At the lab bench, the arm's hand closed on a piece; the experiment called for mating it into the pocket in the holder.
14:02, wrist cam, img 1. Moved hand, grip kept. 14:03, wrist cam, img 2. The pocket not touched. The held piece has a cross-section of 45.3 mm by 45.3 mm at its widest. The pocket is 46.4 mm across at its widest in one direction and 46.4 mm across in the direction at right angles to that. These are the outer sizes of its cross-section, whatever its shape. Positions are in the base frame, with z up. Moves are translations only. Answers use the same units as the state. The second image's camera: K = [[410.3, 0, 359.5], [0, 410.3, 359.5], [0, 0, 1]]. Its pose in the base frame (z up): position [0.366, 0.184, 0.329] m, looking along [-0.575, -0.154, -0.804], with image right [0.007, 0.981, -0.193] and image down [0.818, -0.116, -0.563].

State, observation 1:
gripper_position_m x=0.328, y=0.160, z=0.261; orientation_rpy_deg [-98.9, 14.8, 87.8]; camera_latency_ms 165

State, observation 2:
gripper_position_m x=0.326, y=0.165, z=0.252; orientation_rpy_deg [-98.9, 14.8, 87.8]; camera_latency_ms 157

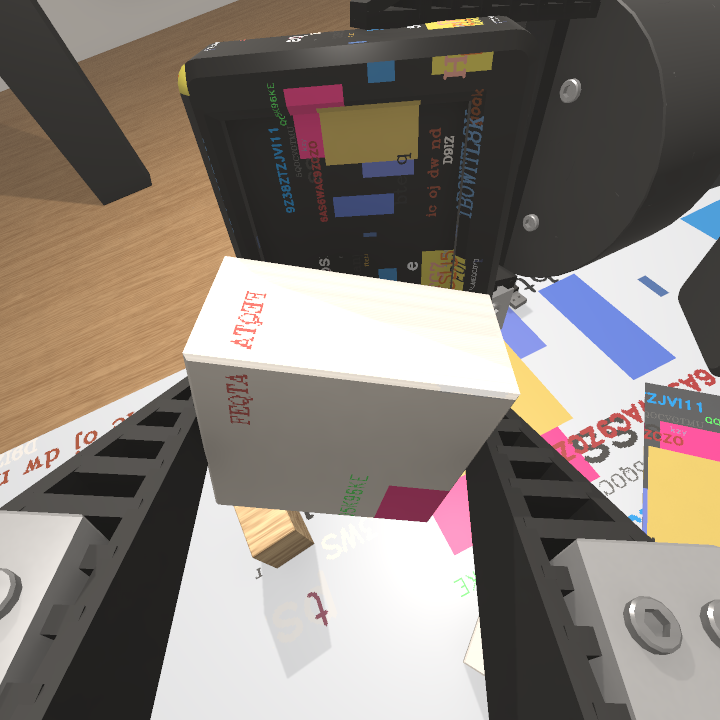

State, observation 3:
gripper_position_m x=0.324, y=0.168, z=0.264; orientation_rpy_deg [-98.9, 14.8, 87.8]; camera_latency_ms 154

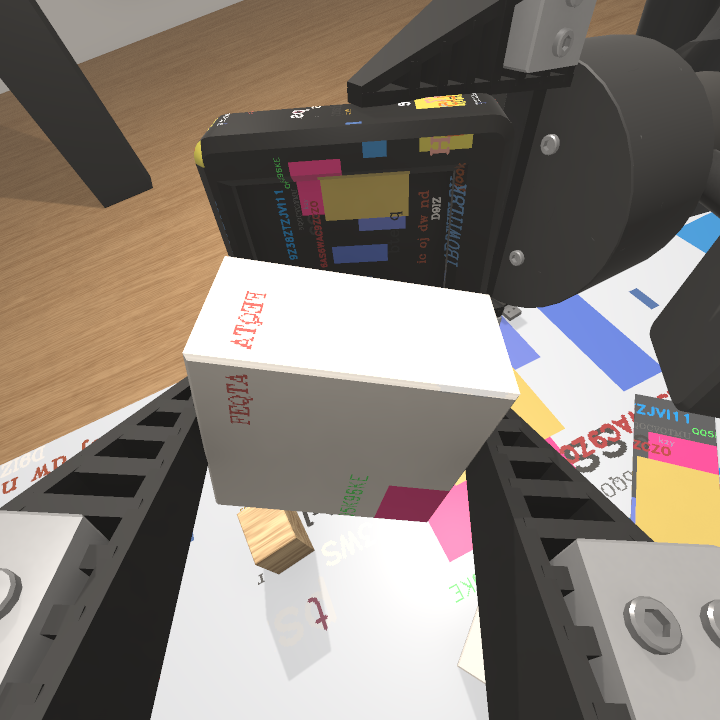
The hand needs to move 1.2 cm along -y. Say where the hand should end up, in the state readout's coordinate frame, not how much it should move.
x=0.324, y=0.156, z=0.264
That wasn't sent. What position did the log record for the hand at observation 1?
x=0.328, y=0.160, z=0.261
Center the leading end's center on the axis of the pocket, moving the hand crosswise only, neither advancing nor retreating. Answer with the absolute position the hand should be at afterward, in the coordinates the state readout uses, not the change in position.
x=0.323, y=0.169, z=0.268
